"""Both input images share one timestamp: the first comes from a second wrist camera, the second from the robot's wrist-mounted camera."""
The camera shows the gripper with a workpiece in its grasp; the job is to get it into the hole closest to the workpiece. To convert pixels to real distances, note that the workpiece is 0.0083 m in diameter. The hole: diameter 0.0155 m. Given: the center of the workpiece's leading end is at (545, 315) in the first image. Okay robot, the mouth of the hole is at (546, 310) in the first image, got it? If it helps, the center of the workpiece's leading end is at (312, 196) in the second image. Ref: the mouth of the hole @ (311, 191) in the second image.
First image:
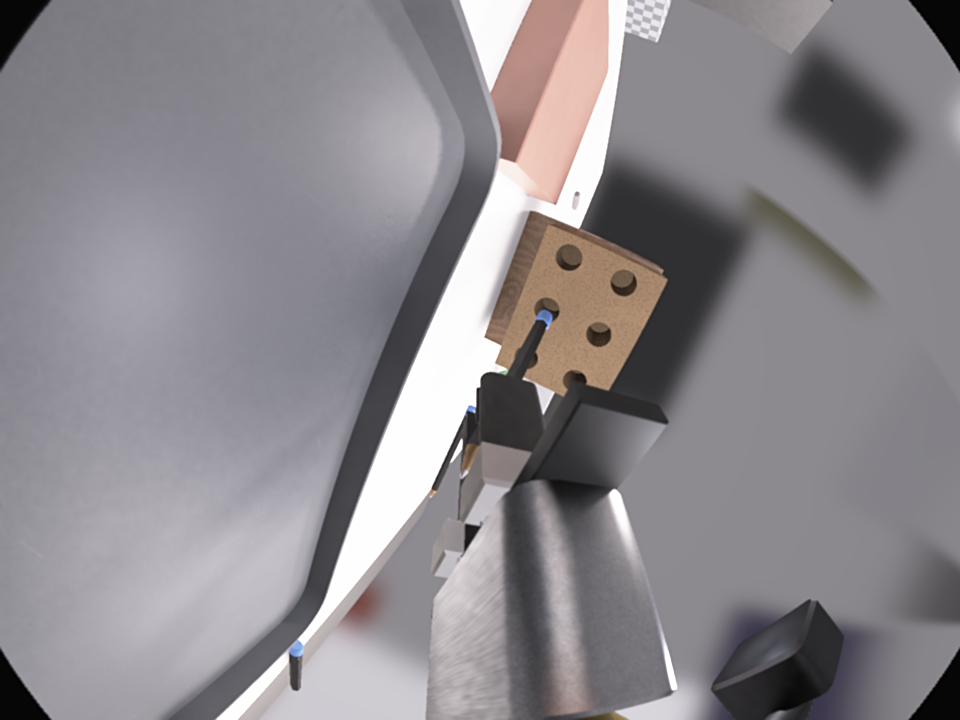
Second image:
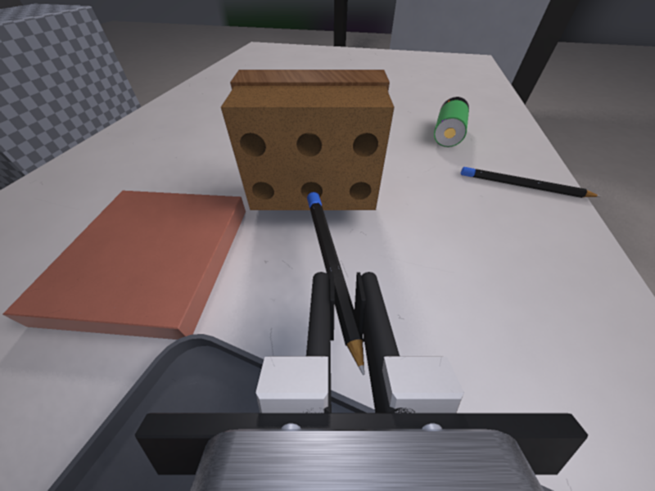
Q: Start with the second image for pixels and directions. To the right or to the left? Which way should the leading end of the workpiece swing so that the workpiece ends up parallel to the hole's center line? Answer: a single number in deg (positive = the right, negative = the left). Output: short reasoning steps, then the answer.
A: Leading end at (312, 196)
50 mm back along its center line: (328, 250)
If it were straight, that would be at (309, 253)
The difference has a component of 18.2 px to the right
At about 1.8 px/mm, that's 18.2 / 1.8 = 10.1 mm
Its back end leans asin(10.1 / 50) = 12° that way, so its leading end points to the left
Final answer: +12

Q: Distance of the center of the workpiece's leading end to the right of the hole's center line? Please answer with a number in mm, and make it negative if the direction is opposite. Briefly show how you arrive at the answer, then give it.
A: Leading end at (312, 196), hole at (311, 191)
Gap along the axis ≈ 7.6 mm
Pushed straight in, it lands at (313, 189)
Its miss has a component of 1.4 px to the right
Scale that way ≈ 1.43 px/mm
Offset = 1.4 / 1.43 = 1.0 mm
Final answer: +1.0

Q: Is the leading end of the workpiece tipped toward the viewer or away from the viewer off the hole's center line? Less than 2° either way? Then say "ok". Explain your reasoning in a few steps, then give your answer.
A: Leading end at (312, 196)
50 mm back along its center line: (328, 250)
If it were straight, that would be at (309, 253)
The difference has a component of 2.5 px toward the viewer
At about 1.16 px/mm, that's 2.5 / 1.16 = 2.2 mm
Its back end leans asin(2.2 / 50) = 3° that way, so its leading end points away from the viewer
Final answer: Away

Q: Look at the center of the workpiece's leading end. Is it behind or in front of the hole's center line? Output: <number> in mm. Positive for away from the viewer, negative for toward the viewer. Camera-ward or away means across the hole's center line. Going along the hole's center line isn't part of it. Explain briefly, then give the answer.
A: The second image: leading end at (312, 196), hole at (311, 191)
The first image: leading end at (545, 315), hole at (546, 310)
Let g be the gap along the axis, d the offset away from the second image's camera, and s the offset to the right in the second image
s ≈ 1.0 mm
In the second image it looks 3.7 mm out along the axis: 0.6 g + 0.8 d = 3.7
In the first image it looks 1.2 mm across the axis (right is positive): -1.0 d + 0.09 s = 1.2
Solving: g = 7.6 mm, d = -1.1 mm
Final answer: -1.1

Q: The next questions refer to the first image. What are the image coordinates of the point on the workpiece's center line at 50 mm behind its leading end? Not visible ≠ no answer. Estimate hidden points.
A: (520, 364)

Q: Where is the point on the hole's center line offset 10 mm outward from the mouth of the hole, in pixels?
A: (543, 314)

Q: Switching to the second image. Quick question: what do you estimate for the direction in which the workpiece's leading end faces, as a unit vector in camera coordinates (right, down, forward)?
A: [-0.21, -0.72, 0.67]

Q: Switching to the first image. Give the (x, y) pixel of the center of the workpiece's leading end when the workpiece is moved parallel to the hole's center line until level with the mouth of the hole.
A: (547, 312)

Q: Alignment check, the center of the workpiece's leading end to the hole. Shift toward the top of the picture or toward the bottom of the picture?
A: Up

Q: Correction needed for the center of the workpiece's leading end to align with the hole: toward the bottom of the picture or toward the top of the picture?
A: Up
